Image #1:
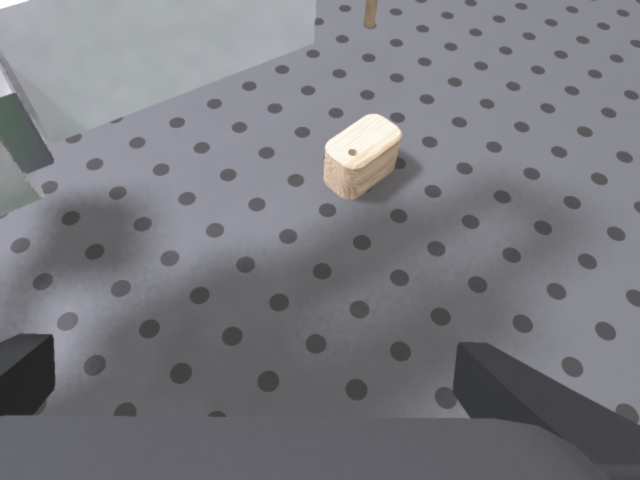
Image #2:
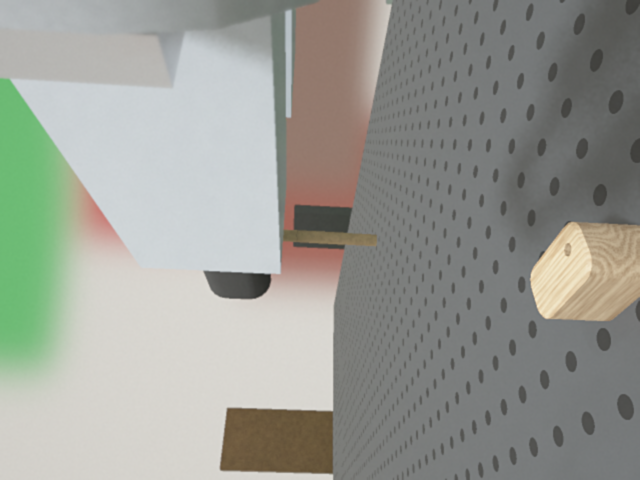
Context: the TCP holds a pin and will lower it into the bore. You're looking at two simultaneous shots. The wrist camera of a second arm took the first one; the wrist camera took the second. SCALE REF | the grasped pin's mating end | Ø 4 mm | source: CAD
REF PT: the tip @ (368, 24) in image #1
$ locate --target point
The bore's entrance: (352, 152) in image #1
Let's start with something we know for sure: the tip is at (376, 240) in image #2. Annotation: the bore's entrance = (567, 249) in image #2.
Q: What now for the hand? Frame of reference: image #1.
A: It's lined up and straight, so push it straight in.
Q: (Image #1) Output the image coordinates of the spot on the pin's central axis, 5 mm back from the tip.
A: (370, 12)
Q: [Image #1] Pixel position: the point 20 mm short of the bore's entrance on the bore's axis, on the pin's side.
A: (356, 120)
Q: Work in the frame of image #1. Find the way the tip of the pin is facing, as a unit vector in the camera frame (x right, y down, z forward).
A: [-0.01, 0.56, 0.83]
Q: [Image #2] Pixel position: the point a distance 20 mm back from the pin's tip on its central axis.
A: (317, 237)
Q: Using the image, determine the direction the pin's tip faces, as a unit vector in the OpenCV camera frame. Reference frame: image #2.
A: [1.00, 0.05, 0.05]
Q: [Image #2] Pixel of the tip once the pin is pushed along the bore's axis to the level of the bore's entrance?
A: (567, 249)
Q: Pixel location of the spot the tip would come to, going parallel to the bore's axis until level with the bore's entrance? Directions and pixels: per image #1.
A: (352, 152)
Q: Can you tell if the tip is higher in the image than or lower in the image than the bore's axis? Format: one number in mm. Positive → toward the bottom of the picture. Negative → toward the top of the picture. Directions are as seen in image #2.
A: 0.0
